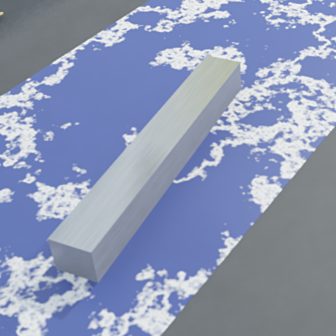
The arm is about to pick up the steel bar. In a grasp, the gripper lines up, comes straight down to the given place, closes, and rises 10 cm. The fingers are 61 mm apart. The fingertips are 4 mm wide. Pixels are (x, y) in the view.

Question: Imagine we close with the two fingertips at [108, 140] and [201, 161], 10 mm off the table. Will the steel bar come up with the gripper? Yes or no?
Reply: Yes
